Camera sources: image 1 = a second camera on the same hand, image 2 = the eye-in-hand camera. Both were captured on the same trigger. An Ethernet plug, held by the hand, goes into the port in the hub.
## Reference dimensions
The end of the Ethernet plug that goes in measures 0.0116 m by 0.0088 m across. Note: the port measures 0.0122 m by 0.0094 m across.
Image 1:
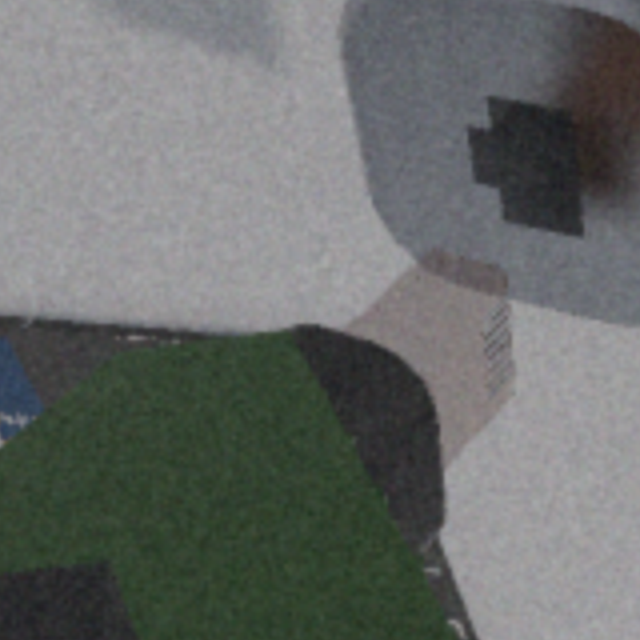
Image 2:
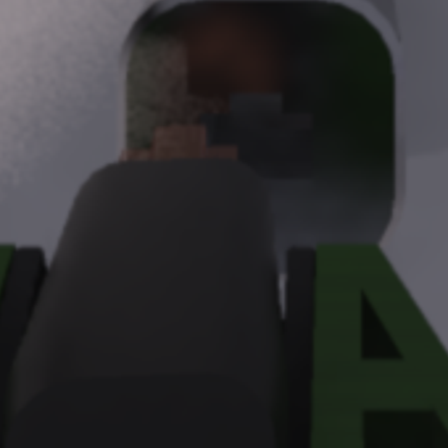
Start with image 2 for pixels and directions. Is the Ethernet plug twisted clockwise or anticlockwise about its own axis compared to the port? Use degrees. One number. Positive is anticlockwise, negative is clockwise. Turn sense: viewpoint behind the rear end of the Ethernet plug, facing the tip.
0
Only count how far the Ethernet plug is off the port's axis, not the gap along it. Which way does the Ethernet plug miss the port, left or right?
left
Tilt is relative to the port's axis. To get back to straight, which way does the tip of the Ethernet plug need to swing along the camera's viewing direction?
Toward the camera
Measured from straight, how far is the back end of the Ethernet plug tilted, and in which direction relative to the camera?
5°, toward the camera
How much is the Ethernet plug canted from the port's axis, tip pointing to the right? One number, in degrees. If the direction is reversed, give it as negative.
-4
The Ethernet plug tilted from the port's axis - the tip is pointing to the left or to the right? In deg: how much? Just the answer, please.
Left, 4 degrees
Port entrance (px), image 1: [536, 167]
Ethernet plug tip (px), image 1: [475, 320]
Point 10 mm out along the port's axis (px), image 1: [479, 242]
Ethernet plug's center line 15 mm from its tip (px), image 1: [365, 430]
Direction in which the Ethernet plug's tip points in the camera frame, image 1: [0.61, -0.57, 0.55]
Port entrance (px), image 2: [256, 146]
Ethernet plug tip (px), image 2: [180, 180]
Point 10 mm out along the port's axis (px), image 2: [249, 183]
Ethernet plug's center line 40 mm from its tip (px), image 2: [155, 372]
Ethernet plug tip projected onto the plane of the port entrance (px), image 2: [193, 139]
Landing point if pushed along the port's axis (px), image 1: [536, 236]
